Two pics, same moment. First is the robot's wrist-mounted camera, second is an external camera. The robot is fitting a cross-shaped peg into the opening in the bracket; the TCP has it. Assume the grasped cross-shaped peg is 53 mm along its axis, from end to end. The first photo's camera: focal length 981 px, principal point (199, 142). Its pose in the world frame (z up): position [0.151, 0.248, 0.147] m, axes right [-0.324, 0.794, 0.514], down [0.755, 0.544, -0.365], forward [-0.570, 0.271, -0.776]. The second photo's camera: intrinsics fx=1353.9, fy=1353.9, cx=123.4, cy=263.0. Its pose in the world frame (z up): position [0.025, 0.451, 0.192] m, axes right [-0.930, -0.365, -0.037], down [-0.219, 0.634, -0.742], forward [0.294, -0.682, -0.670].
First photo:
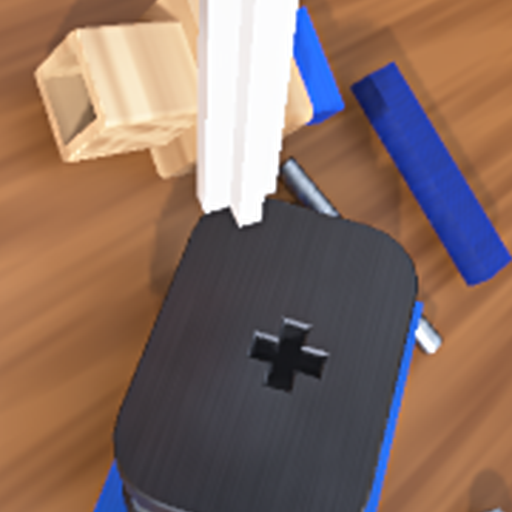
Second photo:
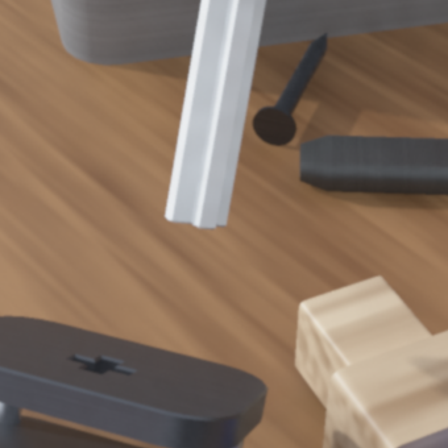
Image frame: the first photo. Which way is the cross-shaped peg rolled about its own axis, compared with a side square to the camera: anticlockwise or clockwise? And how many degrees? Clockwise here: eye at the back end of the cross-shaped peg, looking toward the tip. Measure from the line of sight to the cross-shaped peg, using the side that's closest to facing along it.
25° anticlockwise
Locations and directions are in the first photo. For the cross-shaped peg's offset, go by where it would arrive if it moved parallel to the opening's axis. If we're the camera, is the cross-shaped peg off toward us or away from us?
away from us
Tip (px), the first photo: (236, 194)
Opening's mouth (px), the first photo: (287, 354)
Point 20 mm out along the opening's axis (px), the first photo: (297, 287)
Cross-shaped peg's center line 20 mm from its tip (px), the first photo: (242, 98)
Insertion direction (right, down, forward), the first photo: [0.00, 0.60, 0.80]
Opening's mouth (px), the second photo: (101, 364)
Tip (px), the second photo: (195, 223)
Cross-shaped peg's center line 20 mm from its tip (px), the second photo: (216, 102)
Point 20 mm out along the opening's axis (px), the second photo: (122, 245)
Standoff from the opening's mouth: 24.3 mm
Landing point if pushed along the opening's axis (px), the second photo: (169, 363)
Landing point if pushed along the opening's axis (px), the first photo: (231, 284)
